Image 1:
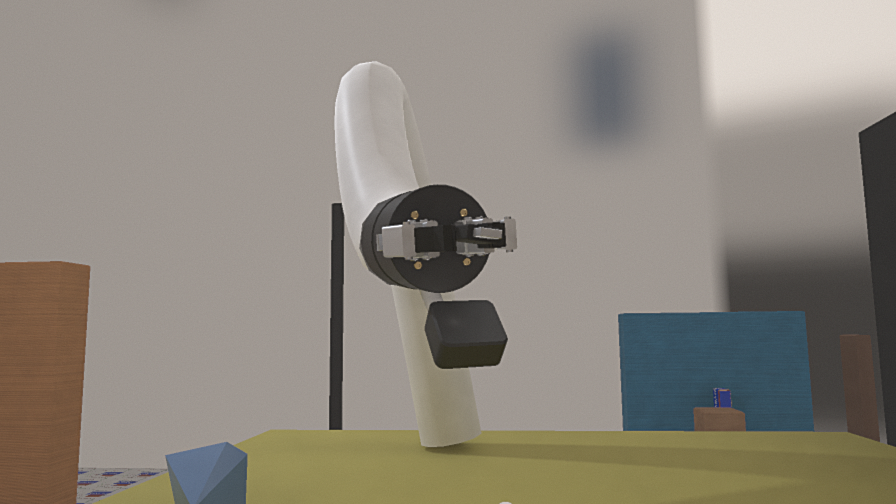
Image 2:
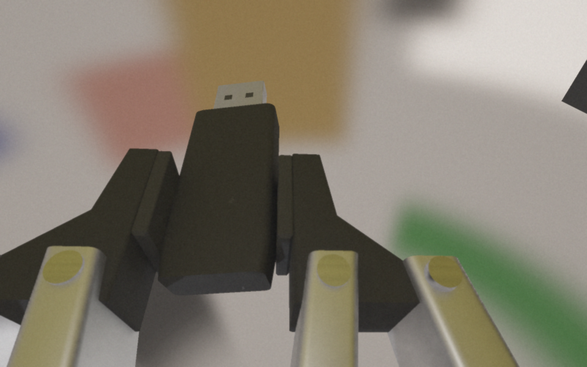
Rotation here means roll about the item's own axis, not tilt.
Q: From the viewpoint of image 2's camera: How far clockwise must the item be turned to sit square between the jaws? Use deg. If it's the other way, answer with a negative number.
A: +10.5
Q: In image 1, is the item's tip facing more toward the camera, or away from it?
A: toward
